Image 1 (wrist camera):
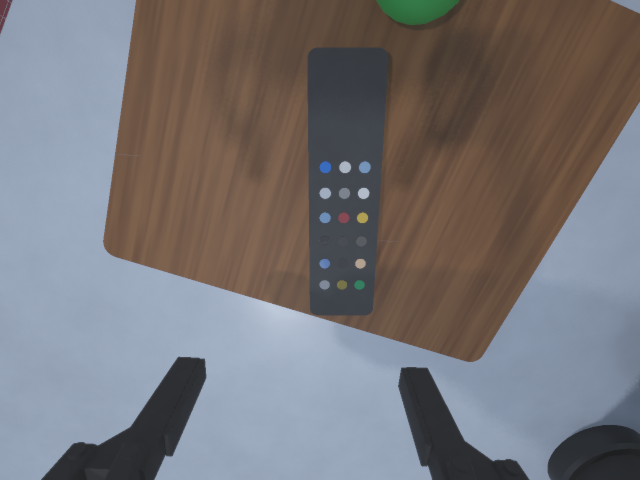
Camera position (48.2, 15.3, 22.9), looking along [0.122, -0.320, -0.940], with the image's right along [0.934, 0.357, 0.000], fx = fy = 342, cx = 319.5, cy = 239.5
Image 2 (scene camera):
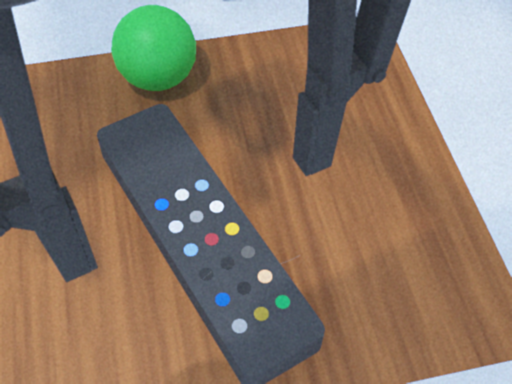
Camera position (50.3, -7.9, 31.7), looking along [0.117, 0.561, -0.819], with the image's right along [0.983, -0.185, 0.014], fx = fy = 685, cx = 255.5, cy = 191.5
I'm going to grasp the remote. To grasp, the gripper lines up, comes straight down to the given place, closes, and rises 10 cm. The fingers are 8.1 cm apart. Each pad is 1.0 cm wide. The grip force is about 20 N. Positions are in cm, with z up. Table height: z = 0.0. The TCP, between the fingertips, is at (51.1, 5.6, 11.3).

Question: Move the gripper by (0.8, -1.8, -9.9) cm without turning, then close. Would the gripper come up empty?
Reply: Yes.

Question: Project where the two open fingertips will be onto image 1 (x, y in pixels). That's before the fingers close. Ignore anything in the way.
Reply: (254, 292) and (368, 298)

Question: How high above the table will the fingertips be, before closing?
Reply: 1.4 cm

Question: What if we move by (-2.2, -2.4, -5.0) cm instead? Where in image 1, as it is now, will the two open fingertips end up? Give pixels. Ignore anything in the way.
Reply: (184, 328) and (326, 334)

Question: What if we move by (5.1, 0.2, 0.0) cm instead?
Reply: (321, 398) and (506, 406)

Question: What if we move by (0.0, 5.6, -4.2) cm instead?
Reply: (262, 218) and (429, 227)

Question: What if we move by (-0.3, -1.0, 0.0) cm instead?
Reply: (193, 384) and (383, 392)

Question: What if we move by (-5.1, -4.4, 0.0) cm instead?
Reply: (68, 410) and (252, 418)

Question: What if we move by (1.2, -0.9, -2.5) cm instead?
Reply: (241, 353) and (402, 360)

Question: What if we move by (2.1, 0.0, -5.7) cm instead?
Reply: (271, 310) and (410, 317)

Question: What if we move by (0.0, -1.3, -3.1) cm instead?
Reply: (218, 346) and (375, 353)
